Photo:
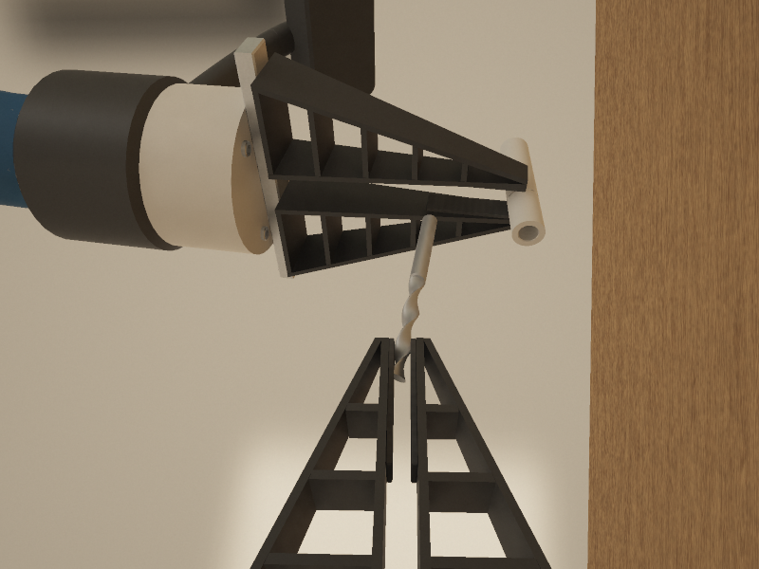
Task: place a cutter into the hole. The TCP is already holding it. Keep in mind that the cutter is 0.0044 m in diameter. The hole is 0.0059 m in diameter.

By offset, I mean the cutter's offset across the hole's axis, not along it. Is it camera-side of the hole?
Yes.

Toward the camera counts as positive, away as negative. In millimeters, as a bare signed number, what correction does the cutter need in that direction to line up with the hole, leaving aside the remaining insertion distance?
-9.2

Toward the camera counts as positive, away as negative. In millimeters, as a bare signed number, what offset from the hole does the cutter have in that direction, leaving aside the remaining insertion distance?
9.2

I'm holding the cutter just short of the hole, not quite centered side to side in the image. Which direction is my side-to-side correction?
Rightward.

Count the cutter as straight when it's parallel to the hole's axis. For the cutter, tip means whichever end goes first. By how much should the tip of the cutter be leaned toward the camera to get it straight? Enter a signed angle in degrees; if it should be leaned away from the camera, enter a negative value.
3°

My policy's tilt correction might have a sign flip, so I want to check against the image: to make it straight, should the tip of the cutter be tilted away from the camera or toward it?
The tip should be tilted toward the camera.

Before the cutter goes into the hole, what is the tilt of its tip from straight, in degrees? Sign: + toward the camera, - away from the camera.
-3°

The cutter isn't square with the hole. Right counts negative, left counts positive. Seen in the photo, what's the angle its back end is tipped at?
6°
